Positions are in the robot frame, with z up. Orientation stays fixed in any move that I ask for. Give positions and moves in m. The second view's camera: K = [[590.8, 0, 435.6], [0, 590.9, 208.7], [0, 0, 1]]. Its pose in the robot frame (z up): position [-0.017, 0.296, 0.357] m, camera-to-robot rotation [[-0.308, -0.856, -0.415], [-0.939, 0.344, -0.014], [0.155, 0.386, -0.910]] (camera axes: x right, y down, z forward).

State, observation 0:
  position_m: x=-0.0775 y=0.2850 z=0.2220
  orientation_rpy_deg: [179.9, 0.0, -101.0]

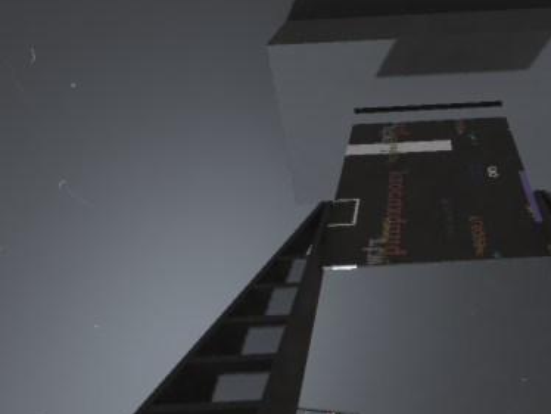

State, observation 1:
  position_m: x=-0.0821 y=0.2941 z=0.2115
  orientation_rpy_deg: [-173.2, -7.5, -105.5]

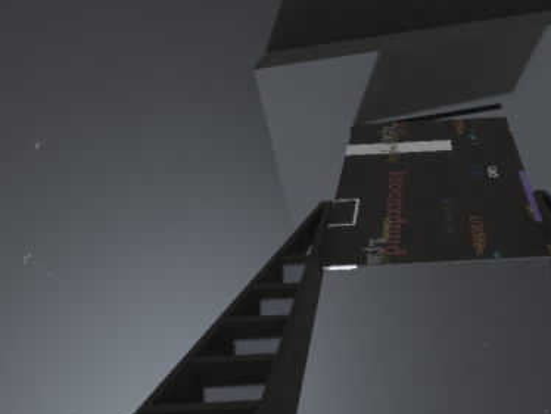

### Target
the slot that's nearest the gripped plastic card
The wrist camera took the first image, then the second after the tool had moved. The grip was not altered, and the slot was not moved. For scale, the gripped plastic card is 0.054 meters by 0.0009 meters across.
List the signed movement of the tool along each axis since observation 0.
x=-0.0046 y=0.0091 z=-0.0105

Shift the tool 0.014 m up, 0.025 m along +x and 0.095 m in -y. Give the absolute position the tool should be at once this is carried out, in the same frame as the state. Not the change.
x=-0.0571 y=0.1991 z=0.2255

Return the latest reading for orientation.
[-173.2, -7.5, -105.5]
